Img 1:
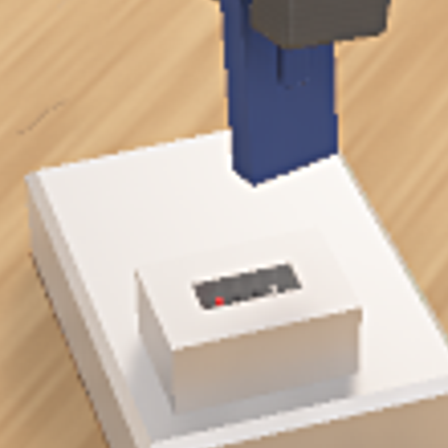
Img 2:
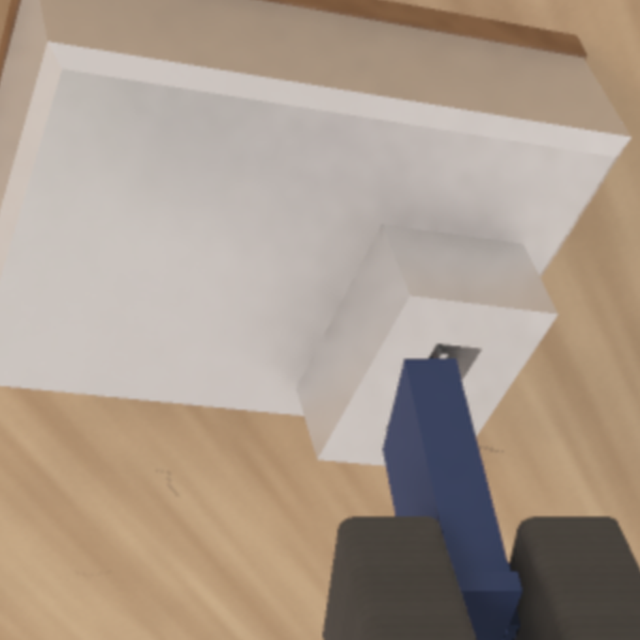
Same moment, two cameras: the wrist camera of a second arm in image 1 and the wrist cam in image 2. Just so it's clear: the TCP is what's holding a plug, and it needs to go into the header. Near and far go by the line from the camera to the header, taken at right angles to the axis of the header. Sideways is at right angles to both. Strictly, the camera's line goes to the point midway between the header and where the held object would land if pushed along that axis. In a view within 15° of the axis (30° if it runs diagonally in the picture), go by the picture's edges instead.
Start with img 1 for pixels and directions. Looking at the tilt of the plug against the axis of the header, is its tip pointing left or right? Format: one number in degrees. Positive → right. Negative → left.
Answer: 3
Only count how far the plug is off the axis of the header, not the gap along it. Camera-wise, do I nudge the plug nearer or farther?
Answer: nearer
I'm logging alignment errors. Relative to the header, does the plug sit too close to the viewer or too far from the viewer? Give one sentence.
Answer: It sits too far from the viewer.
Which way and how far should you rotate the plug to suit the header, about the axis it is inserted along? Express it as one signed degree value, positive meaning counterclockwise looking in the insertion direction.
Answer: -15°
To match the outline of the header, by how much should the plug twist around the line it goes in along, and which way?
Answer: Clockwise, 15°.
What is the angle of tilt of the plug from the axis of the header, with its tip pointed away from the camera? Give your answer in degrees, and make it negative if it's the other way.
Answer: -6
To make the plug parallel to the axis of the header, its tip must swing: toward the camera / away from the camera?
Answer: away
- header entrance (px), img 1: (246, 286)
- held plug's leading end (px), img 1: (285, 164)
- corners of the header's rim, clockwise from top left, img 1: (190, 284), (289, 262), (303, 288), (203, 310)
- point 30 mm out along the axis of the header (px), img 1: (245, 91)
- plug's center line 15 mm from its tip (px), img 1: (279, 59)
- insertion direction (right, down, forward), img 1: [0.05, 0.66, 0.75]
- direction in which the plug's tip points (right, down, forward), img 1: [0.10, 0.74, 0.67]
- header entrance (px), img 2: (432, 390)
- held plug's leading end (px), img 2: (417, 403)
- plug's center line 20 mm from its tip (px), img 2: (453, 562)
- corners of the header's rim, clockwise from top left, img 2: (436, 343), (482, 348), (428, 433), (385, 429)
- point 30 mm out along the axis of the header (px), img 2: (519, 613)
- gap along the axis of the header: 10.9 mm
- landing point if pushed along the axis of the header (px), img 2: (389, 327)
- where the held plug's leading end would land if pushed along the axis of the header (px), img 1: (285, 231)
